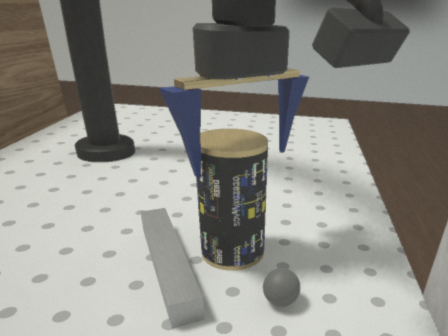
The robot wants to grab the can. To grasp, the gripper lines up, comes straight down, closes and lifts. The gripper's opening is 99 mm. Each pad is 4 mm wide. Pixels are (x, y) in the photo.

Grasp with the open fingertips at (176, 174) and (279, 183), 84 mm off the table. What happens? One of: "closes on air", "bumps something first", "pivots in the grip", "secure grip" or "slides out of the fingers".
secure grip
